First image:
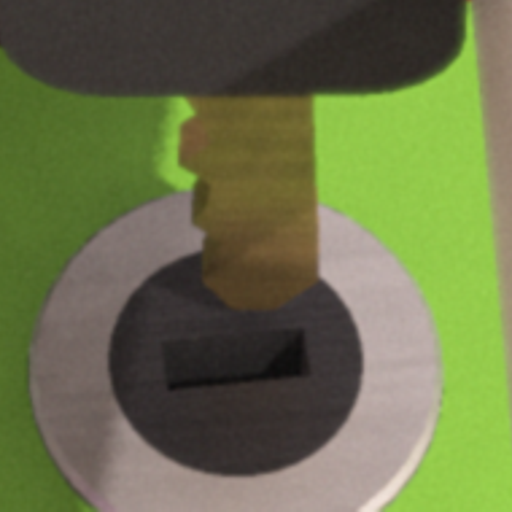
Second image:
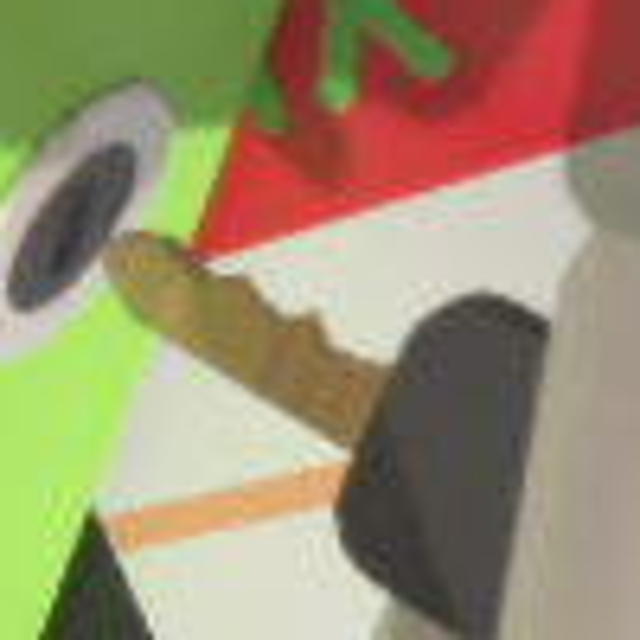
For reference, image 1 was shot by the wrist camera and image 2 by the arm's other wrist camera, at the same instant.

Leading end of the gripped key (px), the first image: (254, 290)
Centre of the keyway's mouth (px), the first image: (235, 359)
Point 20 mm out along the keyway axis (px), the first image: (242, 140)
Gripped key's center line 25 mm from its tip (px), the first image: (231, 4)
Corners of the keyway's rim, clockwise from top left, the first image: (161, 342), (303, 327), (311, 376), (167, 391)
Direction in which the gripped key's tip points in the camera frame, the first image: [0.07, 0.63, 0.77]
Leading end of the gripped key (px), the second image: (116, 247)
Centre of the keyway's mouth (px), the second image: (73, 228)
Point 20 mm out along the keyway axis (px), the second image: (333, 404)
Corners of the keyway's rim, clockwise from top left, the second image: (75, 190), (101, 176), (70, 265), (45, 279)
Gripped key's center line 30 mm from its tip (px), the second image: (518, 490)
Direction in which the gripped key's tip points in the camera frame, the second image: [-0.83, -0.49, 0.24]
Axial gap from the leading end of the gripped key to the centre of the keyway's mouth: 2.0 mm
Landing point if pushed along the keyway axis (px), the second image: (91, 230)
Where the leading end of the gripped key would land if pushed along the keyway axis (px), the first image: (253, 311)
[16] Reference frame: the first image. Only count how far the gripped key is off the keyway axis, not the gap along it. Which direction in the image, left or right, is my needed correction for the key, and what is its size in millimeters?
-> Left, 0.8 mm
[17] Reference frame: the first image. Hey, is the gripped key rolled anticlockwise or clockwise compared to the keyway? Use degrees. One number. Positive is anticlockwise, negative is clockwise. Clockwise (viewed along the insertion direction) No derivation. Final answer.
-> -8
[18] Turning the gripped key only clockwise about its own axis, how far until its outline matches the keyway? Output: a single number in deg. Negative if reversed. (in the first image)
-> -8
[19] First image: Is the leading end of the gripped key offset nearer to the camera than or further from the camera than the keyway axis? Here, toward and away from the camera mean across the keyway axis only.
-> Further
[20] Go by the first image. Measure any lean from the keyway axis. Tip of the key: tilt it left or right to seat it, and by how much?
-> Left by 3°
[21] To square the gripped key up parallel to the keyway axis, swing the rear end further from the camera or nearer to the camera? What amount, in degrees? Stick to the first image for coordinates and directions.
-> Further, 1 degree
